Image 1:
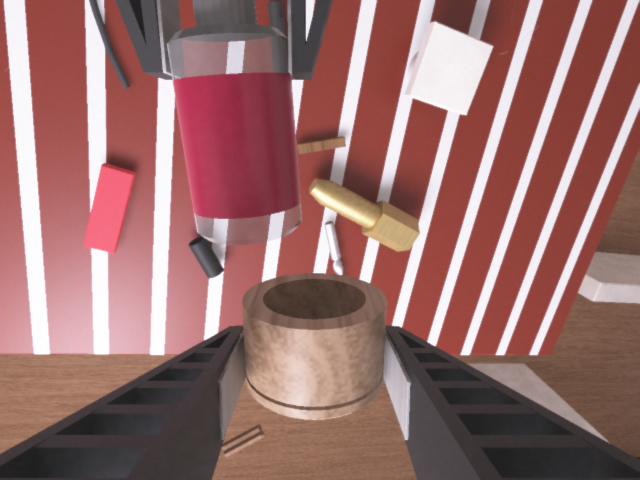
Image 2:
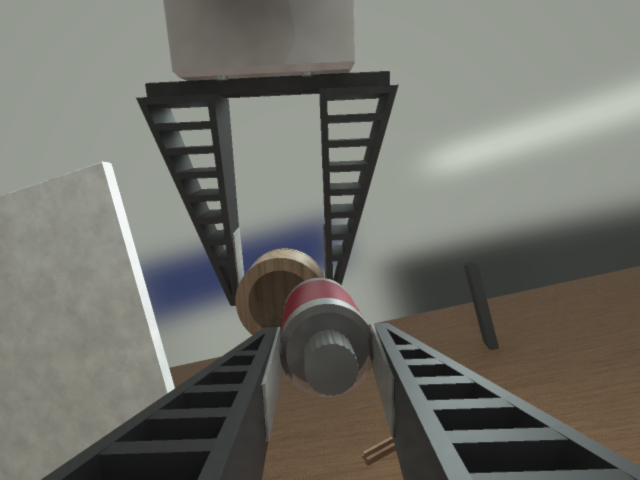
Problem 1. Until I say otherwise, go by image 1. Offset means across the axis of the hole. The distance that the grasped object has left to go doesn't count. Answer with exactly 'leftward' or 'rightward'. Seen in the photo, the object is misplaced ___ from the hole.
leftward
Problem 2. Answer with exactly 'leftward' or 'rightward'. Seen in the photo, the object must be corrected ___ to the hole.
rightward
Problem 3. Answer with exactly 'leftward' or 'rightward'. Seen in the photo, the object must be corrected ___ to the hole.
rightward
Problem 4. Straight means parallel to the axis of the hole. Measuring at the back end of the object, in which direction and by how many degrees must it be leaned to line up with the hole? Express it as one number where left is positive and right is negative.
-4°
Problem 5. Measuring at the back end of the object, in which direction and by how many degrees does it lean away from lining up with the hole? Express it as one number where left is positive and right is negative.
+4°
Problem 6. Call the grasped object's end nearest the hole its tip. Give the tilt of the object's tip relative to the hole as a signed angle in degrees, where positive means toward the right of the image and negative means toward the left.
+4°
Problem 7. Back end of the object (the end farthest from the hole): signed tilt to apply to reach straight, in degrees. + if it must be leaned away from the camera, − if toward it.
3°
